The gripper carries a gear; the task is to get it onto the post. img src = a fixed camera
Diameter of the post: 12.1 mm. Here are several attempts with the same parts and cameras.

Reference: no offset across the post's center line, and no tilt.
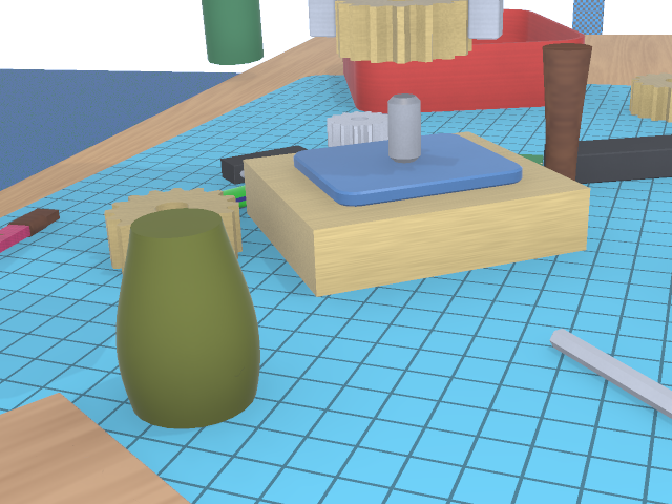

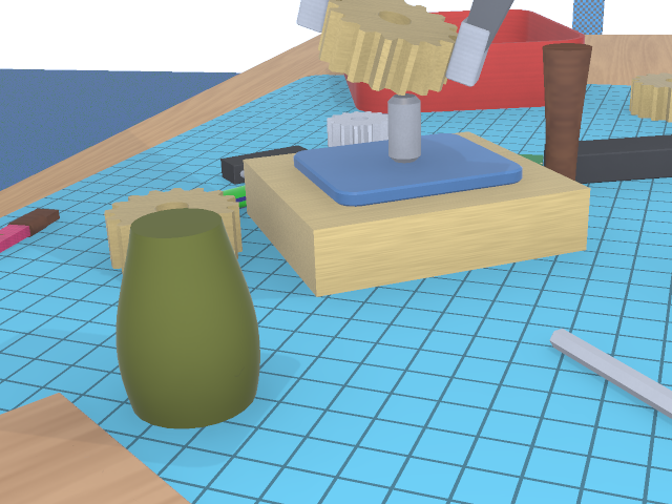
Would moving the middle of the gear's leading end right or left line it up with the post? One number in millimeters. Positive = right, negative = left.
7.9
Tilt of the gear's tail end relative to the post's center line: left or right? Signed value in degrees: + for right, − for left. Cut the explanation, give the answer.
15
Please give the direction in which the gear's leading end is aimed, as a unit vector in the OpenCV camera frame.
[-0.22, 0.82, 0.54]

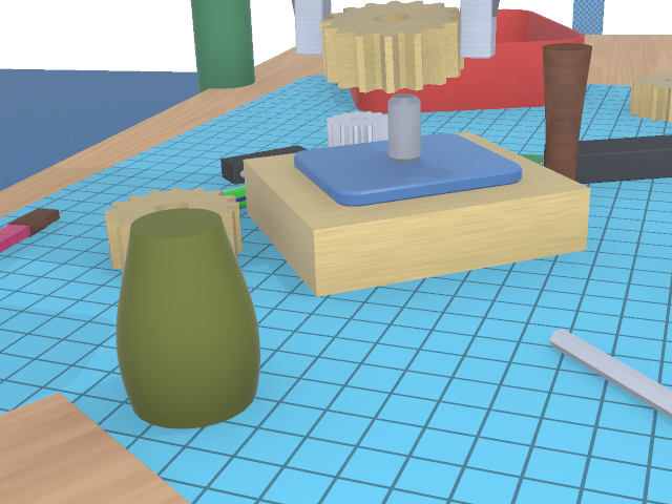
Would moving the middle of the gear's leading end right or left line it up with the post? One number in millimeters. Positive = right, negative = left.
3.6
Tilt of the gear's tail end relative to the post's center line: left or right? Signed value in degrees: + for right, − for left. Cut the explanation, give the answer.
-2
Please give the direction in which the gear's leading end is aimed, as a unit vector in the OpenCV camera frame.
[0.07, 0.88, 0.47]

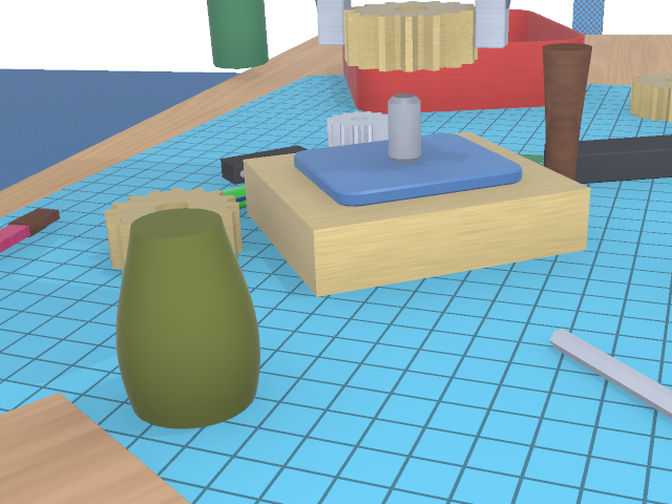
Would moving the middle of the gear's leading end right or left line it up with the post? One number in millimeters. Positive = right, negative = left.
-2.6
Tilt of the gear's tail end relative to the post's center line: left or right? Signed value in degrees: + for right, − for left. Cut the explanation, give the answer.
0
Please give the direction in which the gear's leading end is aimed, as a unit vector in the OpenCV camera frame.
[0.04, 0.93, 0.36]

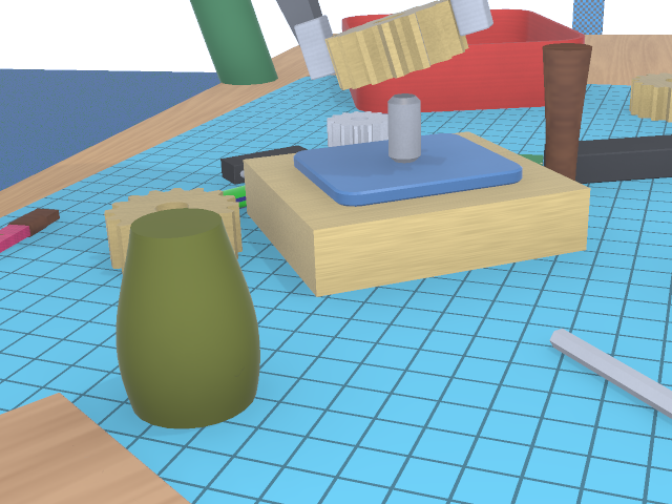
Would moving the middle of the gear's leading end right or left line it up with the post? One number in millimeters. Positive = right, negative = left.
0.0
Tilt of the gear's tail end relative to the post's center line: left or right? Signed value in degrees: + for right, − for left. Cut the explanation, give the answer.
-16
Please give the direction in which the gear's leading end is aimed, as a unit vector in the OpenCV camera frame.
[0.31, 0.91, 0.26]

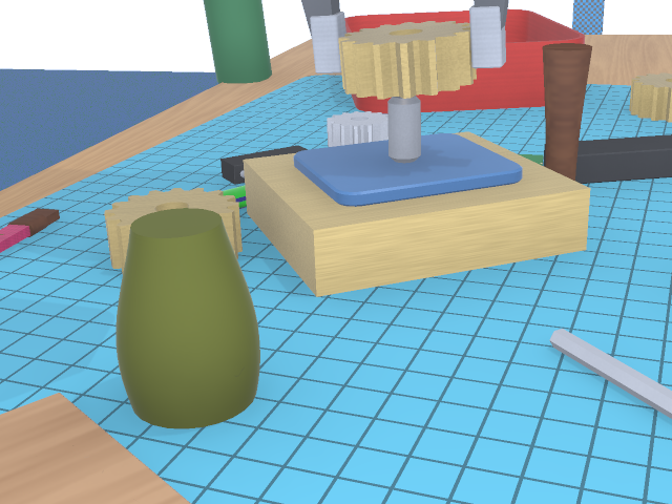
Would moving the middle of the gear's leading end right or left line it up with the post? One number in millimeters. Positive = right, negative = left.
-1.9
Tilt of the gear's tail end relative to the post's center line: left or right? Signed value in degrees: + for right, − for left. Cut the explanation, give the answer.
-4
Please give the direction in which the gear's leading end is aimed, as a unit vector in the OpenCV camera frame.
[0.10, 0.92, 0.37]

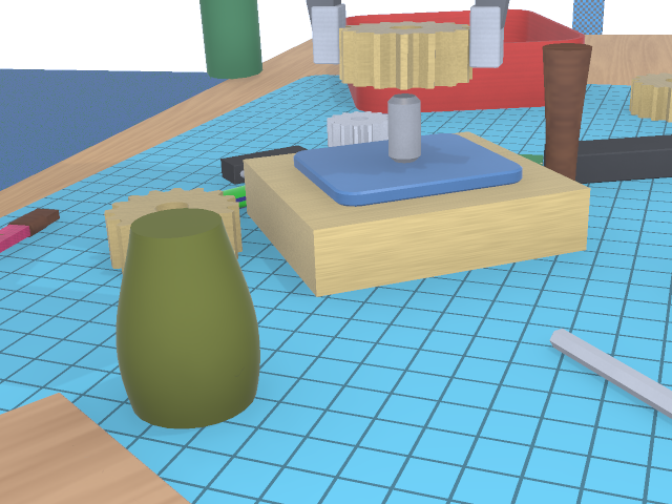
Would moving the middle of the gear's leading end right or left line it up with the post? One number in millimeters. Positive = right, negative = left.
-0.6
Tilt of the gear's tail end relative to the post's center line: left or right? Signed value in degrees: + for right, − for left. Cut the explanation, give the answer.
1
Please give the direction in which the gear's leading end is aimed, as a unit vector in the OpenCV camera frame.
[0.02, 0.94, 0.33]
